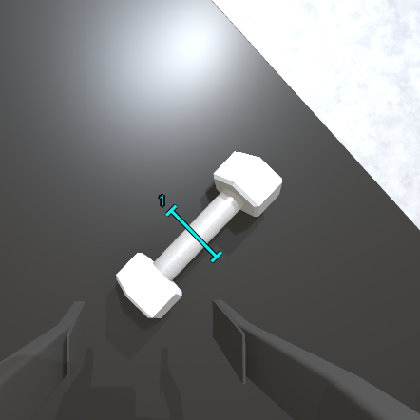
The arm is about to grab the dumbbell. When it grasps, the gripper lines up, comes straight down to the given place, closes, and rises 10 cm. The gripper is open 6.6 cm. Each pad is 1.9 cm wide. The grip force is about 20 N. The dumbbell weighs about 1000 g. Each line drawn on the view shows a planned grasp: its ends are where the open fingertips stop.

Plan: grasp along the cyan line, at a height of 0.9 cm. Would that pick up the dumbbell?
Yes.
